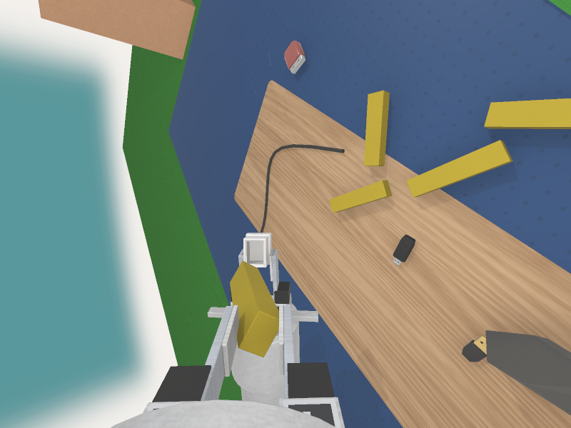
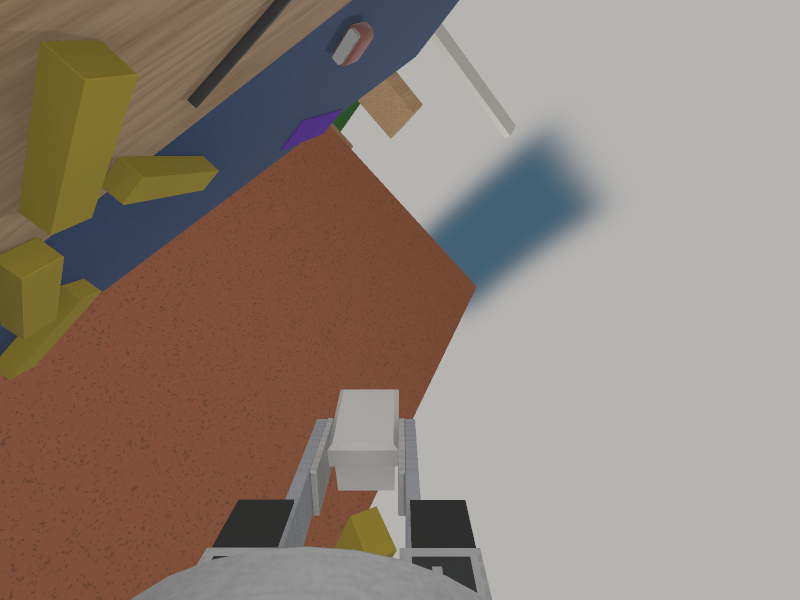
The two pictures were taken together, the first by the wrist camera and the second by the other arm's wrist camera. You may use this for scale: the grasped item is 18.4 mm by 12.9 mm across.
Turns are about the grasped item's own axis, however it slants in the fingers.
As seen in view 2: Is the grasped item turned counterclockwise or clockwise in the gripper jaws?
Counterclockwise
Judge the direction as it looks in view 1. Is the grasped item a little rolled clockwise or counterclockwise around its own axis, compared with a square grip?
Clockwise
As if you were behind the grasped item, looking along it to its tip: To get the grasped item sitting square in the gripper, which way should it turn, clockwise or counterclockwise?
Counterclockwise
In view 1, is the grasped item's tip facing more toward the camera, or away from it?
Away
